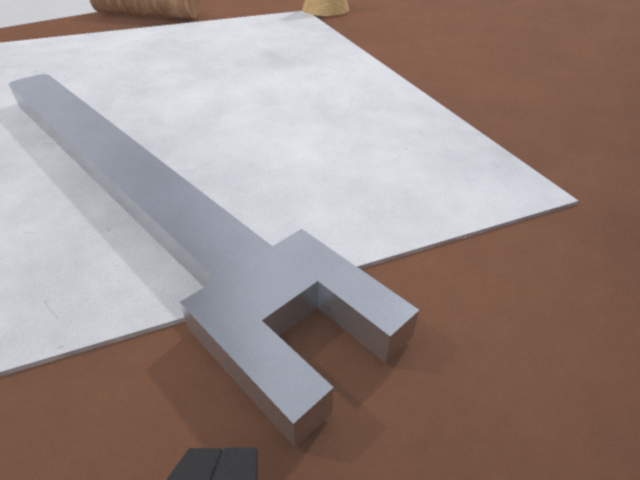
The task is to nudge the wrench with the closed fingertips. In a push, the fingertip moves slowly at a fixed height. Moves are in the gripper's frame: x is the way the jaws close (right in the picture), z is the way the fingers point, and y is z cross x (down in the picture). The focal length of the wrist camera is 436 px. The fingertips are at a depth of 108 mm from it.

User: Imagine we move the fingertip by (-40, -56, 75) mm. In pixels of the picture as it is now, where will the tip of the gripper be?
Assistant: (161, 225)

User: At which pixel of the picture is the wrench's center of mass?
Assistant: (147, 189)

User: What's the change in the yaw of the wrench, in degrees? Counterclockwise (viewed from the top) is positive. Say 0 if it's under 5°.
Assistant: 0

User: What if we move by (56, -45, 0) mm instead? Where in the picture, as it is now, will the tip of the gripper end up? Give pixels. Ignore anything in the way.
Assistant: (451, 284)
